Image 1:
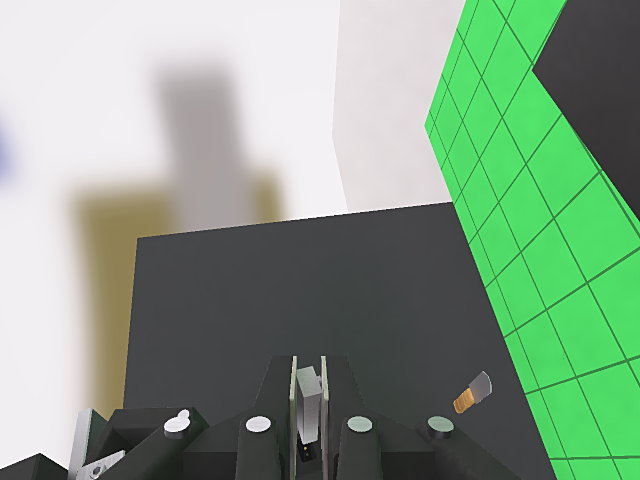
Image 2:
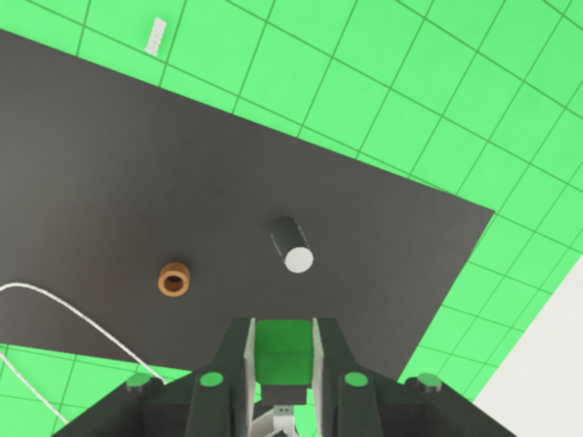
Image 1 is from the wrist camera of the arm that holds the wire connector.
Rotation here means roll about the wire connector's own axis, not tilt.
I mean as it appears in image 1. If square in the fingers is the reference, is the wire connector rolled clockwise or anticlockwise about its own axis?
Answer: Anticlockwise
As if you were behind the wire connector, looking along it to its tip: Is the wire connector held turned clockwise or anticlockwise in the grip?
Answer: Anticlockwise
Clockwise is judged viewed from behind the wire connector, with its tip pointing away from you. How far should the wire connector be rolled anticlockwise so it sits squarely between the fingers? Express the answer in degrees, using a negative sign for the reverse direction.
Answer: -17
